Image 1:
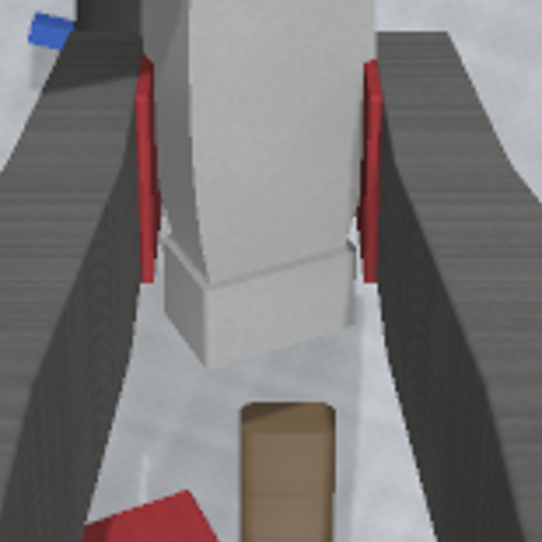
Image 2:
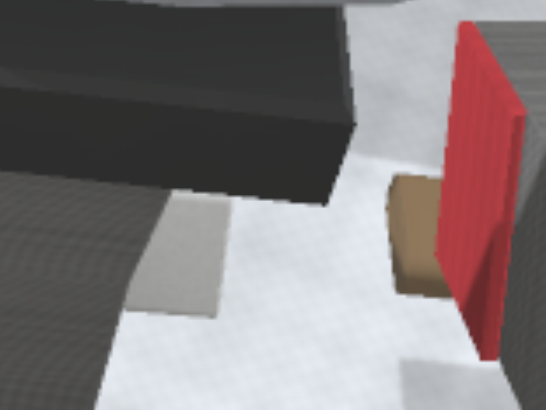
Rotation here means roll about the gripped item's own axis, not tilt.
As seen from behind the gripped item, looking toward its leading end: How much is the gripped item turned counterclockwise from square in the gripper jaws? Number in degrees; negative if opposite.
26.3
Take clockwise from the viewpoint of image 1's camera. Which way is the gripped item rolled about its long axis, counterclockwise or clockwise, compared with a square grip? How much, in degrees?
counterclockwise, 26.3°
